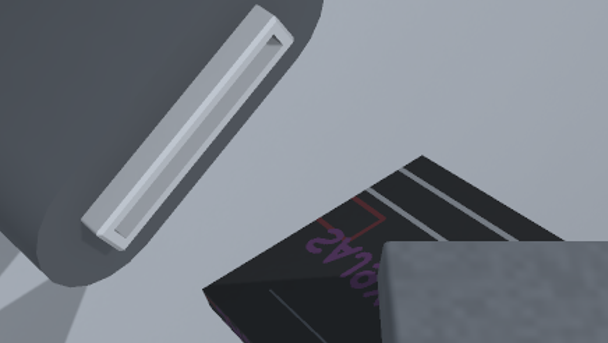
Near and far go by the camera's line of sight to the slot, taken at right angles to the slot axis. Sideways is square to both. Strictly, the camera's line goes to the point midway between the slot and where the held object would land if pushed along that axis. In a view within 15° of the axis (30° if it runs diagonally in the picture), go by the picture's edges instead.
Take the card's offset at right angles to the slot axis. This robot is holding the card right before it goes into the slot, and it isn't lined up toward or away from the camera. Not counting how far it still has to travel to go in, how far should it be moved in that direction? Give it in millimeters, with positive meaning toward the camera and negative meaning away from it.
+1 mm
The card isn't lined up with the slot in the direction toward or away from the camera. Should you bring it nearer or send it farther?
Nearer
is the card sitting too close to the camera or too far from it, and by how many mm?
too far from the camera, 1 mm
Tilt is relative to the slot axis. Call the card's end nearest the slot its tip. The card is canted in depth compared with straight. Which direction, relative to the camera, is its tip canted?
Away from the camera
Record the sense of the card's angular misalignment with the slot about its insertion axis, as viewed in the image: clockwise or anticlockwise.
clockwise
